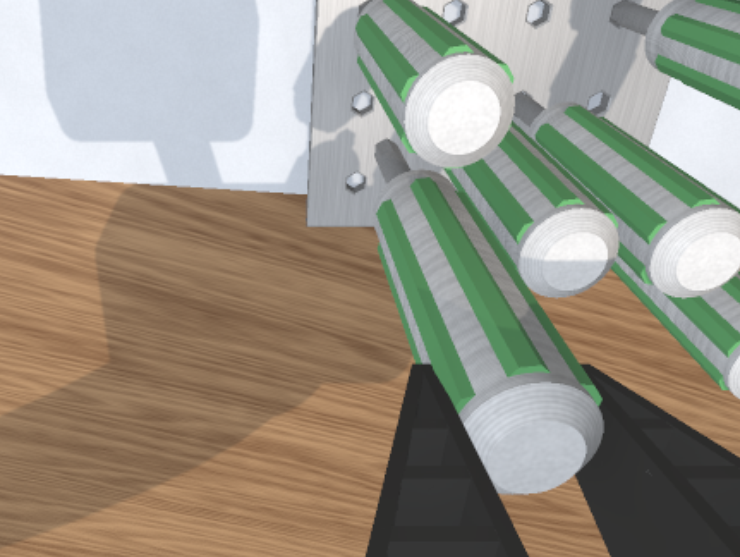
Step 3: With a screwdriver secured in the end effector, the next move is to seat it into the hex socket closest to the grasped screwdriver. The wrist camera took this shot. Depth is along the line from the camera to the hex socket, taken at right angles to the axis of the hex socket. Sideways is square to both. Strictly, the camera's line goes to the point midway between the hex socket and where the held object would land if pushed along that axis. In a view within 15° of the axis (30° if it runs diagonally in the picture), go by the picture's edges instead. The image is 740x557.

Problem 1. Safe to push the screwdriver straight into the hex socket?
Yes. It's lined up and straight, so guide it straight in.
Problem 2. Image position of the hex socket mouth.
[363, 104]
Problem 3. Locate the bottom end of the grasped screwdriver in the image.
[385, 150]
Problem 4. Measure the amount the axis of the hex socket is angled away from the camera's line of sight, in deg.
15.8
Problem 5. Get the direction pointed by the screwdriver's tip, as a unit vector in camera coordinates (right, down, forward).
[0.00, -0.58, 0.81]
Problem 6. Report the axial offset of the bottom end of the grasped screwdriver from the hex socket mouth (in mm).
43.3
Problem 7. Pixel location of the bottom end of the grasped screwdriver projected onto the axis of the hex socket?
[385, 149]
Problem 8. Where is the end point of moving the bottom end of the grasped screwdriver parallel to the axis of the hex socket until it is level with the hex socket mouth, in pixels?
[363, 104]
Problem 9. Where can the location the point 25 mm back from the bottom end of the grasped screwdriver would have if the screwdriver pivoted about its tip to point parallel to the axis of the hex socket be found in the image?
[402, 186]
